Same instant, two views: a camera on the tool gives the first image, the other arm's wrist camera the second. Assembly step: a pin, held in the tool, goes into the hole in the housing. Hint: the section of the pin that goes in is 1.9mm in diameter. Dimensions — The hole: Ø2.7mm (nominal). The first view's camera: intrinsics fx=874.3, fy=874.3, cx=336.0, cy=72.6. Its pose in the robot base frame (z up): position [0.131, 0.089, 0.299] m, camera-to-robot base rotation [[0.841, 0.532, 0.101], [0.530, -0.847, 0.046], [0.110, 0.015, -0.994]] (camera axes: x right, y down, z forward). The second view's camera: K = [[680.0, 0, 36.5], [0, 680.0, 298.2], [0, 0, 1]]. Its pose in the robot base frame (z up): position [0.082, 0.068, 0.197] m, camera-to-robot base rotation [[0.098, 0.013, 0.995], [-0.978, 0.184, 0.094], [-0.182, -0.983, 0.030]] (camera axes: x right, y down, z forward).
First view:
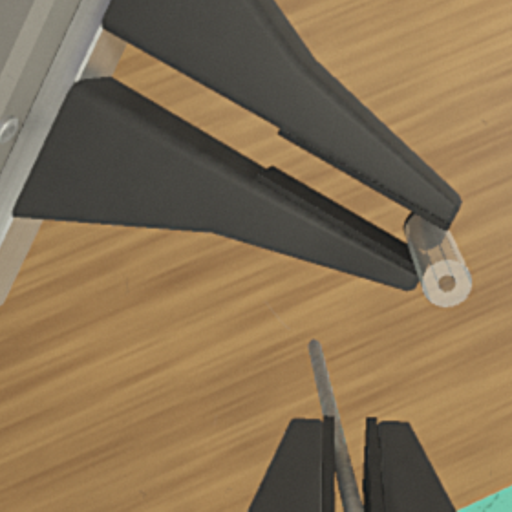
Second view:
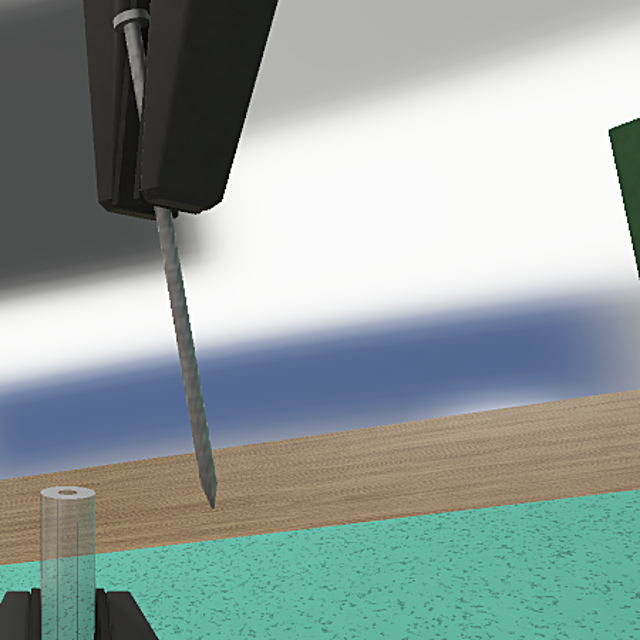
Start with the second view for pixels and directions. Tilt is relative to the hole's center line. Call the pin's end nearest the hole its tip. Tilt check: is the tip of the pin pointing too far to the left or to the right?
right

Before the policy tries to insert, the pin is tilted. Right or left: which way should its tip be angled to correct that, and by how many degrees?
Left, 9 degrees

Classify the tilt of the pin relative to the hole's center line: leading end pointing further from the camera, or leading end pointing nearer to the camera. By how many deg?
Further, 2°

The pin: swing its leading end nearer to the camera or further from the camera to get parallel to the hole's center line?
Nearer

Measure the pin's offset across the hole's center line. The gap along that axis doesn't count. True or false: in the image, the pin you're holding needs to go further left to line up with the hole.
True

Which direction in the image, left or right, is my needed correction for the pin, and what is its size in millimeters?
Left, 17.7 mm

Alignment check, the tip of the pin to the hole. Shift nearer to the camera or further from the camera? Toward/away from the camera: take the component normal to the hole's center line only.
Further

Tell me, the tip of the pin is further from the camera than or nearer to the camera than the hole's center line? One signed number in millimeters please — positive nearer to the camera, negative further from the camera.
11.8
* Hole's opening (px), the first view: (446, 283)
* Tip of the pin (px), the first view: (312, 339)
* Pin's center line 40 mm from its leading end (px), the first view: (345, 476)
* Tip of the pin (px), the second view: (213, 508)
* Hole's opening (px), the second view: (67, 492)
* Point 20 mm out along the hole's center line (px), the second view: (67, 343)
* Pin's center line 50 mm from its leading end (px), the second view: (141, 80)
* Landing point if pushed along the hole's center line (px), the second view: (213, 521)
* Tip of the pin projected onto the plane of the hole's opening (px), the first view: (312, 334)

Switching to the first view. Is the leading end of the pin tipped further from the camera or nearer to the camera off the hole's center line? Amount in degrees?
Further, 7°

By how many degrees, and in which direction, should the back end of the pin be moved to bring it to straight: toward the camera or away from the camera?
7°, away from the camera

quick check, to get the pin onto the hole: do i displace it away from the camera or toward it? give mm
toward the camera, 3.6 mm
